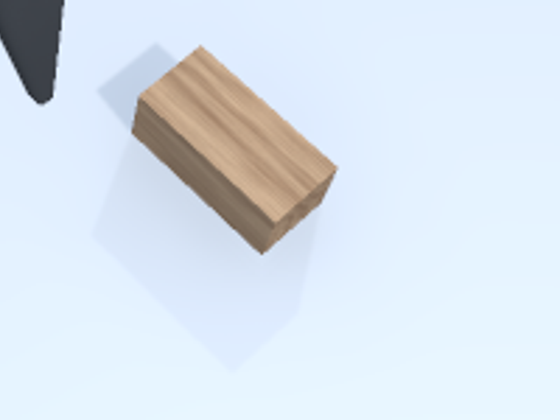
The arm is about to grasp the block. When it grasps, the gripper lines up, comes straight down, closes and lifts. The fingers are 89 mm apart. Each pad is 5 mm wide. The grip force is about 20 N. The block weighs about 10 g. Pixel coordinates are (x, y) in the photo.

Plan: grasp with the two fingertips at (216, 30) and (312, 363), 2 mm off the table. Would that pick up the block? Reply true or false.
false
